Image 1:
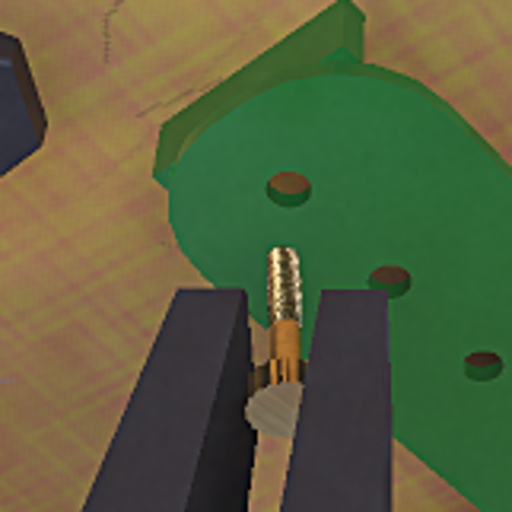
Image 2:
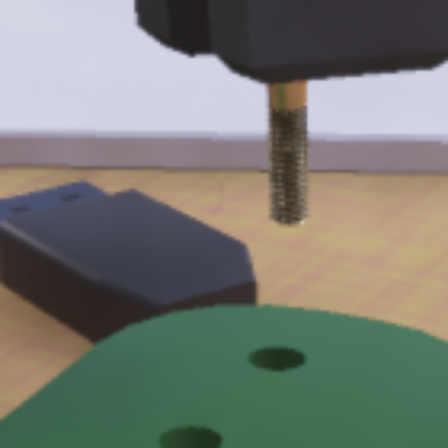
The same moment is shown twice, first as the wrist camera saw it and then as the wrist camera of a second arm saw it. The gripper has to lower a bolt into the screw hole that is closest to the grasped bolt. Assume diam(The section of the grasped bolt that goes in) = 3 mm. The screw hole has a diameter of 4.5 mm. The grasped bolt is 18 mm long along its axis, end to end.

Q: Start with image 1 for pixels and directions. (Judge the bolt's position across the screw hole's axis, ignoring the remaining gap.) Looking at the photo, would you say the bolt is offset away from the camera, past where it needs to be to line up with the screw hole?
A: No
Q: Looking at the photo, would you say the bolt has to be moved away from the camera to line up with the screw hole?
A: Yes
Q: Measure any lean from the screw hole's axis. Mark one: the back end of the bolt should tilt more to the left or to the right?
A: left
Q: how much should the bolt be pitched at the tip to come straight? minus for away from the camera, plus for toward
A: -4°
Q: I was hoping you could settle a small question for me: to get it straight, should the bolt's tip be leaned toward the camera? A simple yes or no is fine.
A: No
